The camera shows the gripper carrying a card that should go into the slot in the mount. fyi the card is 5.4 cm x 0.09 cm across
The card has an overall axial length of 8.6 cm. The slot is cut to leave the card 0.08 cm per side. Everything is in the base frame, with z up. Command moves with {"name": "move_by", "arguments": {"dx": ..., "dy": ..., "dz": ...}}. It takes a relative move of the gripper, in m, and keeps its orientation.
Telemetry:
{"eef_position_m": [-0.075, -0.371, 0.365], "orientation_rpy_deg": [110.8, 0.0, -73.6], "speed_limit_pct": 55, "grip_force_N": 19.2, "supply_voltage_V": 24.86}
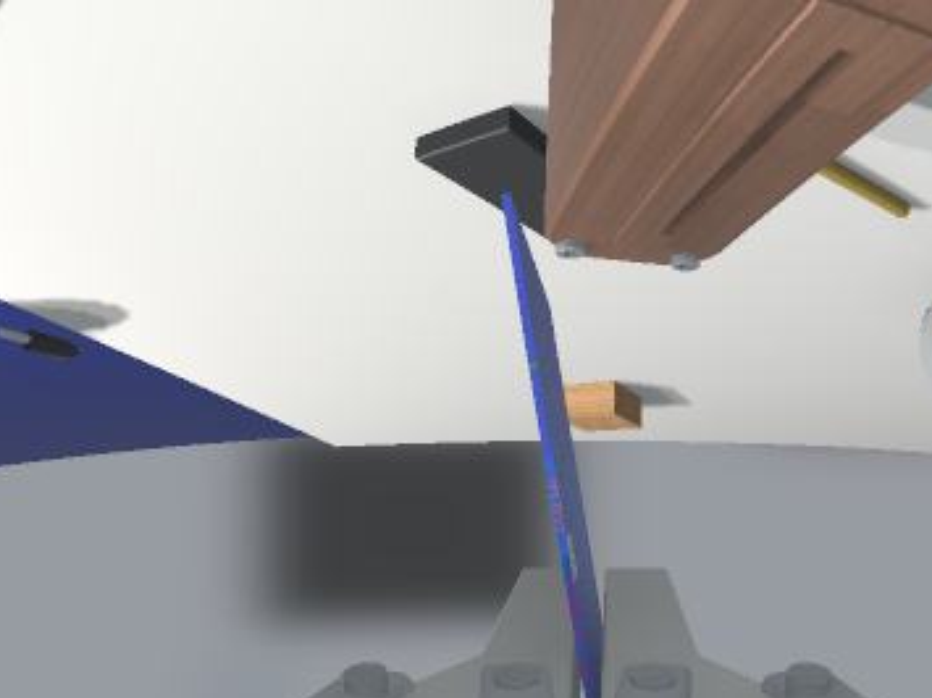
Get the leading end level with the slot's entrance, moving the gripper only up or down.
{"name": "move_by", "arguments": {"dx": 0.000, "dy": 0.000, "dz": -0.013}}
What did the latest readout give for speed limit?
55%
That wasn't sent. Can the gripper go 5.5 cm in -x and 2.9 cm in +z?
{"name": "move_by", "arguments": {"dx": -0.055, "dy": 0.000, "dz": 0.029}}
